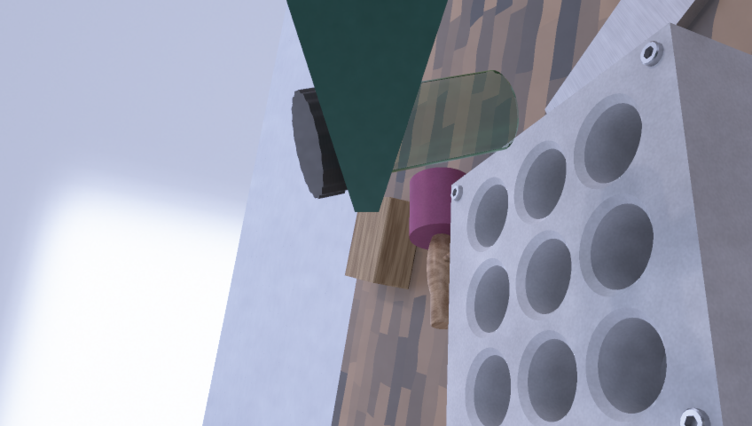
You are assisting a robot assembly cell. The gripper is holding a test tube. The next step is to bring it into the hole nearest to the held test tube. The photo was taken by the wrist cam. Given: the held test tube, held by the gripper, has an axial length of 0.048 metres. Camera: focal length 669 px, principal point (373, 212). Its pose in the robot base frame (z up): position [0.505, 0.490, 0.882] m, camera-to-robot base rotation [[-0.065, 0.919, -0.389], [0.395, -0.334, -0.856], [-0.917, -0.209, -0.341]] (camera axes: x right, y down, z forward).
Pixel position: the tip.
(499, 109)
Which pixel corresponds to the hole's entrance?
(605, 141)
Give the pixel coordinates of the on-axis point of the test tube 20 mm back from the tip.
(423, 123)
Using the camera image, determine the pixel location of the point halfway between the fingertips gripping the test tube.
(366, 153)
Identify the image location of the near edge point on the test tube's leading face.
(518, 114)
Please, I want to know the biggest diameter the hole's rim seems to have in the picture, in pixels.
84 px
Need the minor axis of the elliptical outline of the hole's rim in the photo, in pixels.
51 px
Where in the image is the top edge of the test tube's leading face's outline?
(498, 73)
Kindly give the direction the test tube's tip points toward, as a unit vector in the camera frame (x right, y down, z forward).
[0.93, -0.21, 0.29]
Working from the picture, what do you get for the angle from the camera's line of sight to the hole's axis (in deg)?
53°
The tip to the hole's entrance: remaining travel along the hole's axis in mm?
30 mm
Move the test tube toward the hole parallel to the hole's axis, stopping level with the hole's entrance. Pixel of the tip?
(600, 141)
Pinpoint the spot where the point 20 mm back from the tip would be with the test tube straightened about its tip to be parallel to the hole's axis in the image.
(424, 87)
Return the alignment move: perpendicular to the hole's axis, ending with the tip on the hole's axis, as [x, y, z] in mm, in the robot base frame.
[0.8, 1.6, 0.0]
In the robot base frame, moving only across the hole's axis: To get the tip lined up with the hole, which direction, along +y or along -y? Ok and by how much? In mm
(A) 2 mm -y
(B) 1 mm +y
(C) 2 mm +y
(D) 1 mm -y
C
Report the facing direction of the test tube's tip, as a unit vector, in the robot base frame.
[-0.36, 0.18, -0.91]
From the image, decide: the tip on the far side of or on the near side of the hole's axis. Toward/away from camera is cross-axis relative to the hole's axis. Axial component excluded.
far side
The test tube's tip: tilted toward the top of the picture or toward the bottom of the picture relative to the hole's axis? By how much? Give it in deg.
up, 24°
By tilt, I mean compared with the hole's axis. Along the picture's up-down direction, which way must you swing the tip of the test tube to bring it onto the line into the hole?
Downward
